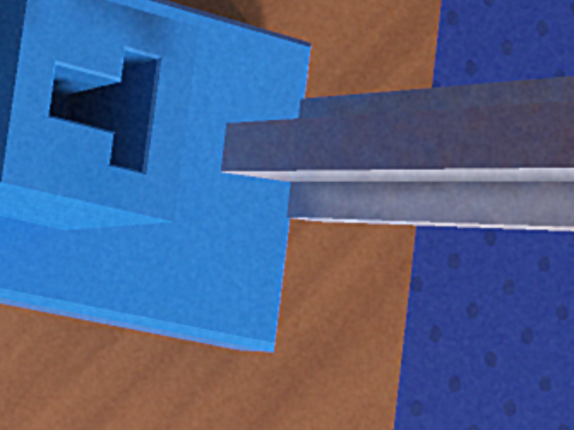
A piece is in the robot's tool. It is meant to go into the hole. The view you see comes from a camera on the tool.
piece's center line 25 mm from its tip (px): (527, 147)
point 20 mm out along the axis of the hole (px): (256, 68)

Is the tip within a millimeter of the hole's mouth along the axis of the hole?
no
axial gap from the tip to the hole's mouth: 13.3 mm
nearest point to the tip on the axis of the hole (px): (199, 81)
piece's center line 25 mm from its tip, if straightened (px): (538, 119)

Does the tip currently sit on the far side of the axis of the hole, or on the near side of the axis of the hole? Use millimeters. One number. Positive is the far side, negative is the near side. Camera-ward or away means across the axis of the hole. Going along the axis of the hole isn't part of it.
6.5

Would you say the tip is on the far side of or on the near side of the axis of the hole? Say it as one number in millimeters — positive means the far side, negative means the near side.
6.5

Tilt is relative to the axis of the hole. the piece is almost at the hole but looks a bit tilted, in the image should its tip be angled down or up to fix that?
its tip should be angled down.

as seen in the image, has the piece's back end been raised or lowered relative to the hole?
it's been lowered.

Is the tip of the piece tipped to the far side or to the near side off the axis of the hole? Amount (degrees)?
far side, 3.2°

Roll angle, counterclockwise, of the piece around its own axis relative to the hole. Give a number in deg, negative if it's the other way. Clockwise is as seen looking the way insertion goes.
4.5

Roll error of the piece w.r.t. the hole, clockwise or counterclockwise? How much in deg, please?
counterclockwise, 4.5°
